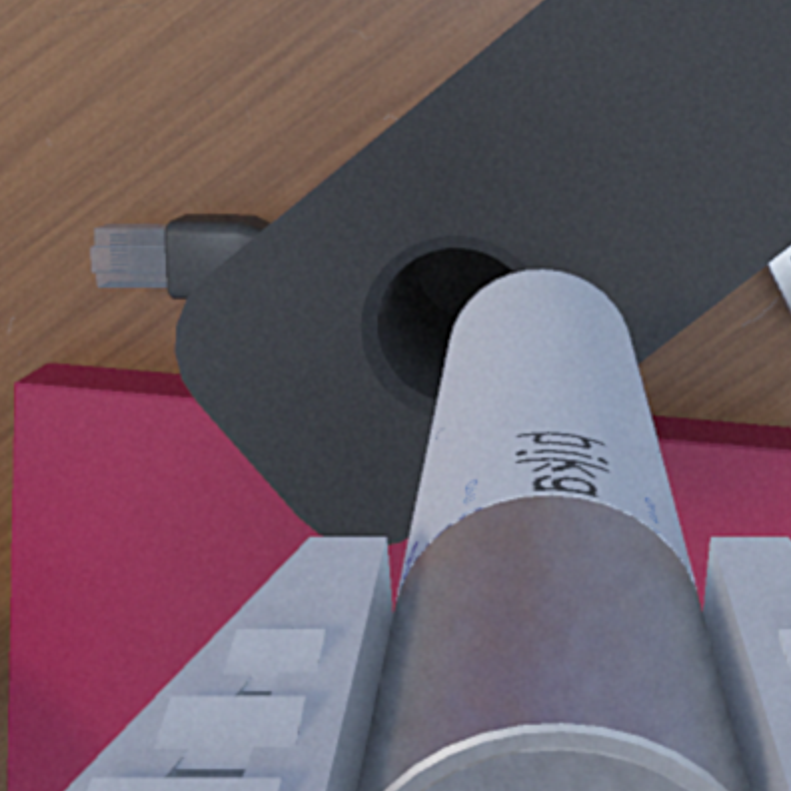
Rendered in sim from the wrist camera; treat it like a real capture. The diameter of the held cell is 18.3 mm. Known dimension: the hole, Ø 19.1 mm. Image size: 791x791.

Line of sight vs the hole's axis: 14°
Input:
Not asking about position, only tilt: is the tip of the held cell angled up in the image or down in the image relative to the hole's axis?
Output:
Up
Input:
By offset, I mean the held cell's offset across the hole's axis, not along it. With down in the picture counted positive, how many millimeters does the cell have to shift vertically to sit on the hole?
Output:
1.9 mm
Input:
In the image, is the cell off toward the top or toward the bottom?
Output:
Top
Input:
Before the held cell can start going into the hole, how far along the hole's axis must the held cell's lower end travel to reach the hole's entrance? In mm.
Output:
Can't tell exactly when looking along the axis: probably 17 to 30 mm. A look from the side would settle it.
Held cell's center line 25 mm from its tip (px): [543, 471]
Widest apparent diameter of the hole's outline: 161 px
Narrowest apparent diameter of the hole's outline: 156 px
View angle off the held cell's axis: 21°
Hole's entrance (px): [455, 329]
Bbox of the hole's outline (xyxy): [375, 250, 536, 406]
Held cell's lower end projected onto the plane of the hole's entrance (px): [538, 313]
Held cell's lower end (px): [540, 356]
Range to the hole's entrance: 12.7 cm
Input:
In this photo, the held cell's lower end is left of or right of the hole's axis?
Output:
Right
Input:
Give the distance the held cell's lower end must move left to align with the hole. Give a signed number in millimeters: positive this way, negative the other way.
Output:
9.8
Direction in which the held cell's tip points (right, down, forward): [0.00, -0.25, 0.97]
